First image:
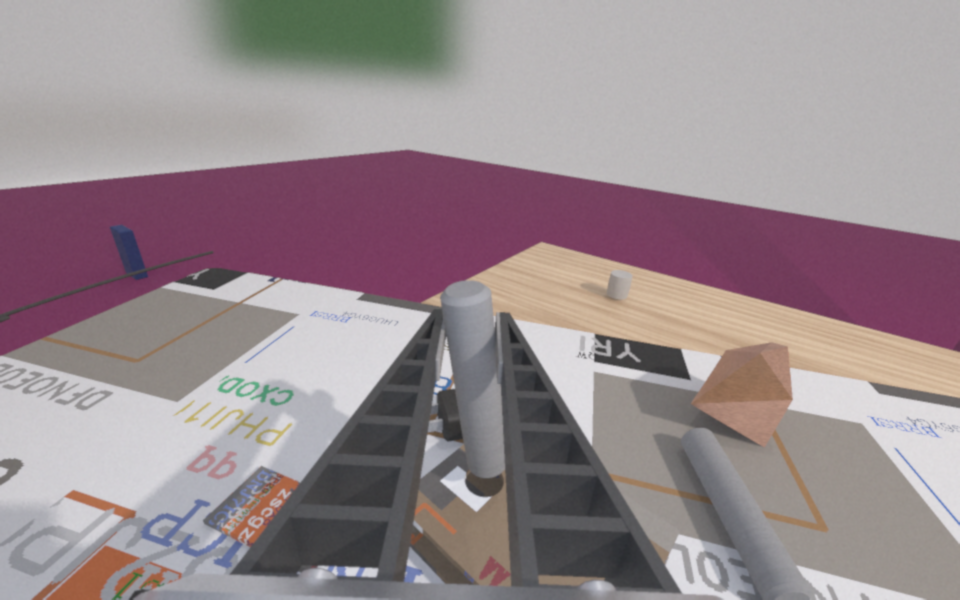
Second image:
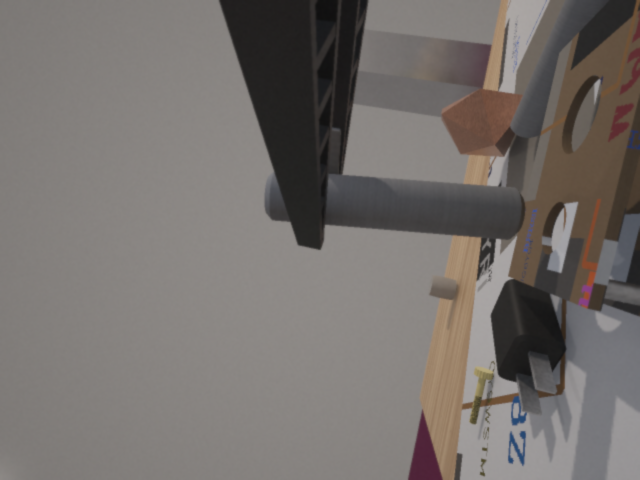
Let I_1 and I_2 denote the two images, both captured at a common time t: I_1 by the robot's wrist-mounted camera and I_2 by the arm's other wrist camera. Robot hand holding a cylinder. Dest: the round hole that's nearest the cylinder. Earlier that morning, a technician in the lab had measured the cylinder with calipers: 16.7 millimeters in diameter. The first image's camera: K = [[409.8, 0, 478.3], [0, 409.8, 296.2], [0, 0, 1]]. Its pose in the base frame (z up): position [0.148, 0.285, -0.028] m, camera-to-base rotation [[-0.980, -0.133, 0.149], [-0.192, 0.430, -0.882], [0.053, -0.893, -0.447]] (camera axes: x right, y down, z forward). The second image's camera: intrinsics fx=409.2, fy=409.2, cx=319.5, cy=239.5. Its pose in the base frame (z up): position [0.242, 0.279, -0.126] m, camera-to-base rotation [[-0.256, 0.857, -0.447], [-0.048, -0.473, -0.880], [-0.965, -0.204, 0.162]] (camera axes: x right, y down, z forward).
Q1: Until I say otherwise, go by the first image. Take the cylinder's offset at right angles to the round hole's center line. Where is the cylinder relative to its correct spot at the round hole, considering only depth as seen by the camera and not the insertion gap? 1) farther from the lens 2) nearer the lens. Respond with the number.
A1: 2
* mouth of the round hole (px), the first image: (484, 479)
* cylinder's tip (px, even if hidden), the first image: (488, 464)
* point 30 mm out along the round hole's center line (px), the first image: (488, 427)
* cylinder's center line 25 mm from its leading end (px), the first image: (481, 417)
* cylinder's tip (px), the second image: (516, 214)
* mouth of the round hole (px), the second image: (553, 228)
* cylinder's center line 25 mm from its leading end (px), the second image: (436, 208)
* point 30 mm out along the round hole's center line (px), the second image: (456, 209)
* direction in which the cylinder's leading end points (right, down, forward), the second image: [0.99, 0.08, -0.06]
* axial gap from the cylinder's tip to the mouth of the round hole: 12.0 mm
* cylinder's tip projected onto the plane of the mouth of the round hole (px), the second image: (556, 221)
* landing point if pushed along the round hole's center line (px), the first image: (486, 484)
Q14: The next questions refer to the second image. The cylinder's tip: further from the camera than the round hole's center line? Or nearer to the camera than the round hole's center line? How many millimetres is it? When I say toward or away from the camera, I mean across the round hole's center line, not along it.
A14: 0.9 mm nearer
